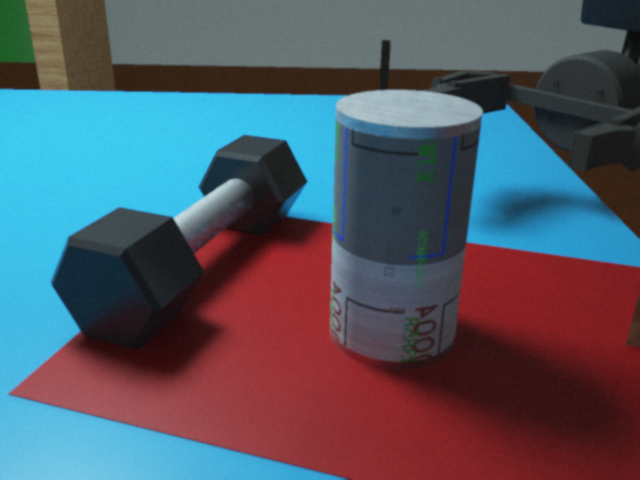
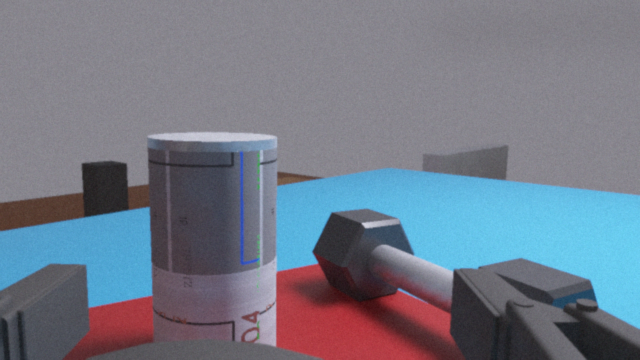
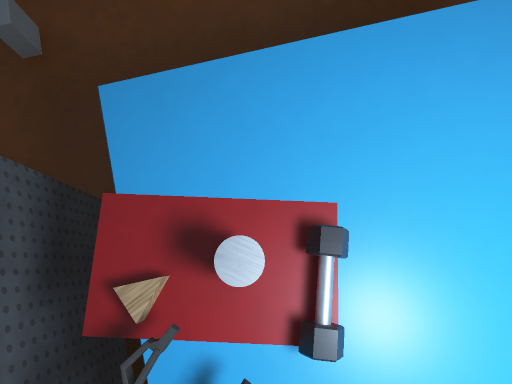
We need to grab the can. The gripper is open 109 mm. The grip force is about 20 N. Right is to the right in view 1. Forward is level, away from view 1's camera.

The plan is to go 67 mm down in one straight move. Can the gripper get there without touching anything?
No
